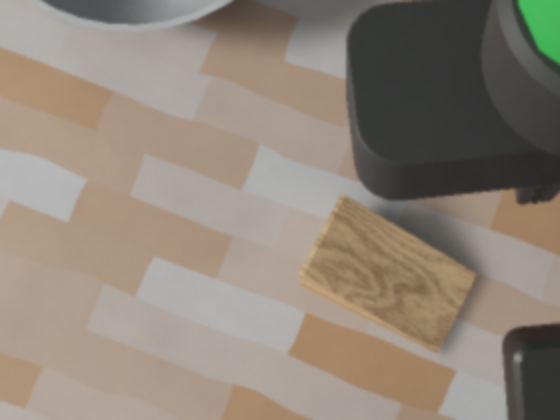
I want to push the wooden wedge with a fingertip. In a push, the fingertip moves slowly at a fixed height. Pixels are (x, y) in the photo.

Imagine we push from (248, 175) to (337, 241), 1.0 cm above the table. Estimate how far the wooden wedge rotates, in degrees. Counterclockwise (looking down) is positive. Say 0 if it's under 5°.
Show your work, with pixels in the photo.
In the photo, it goes mostly right.
The center of mass is at (371, 267).
The push's line passes through the center of mass.
Pushing right, through the center of mass, slides it with almost no turn.
Answer: 0
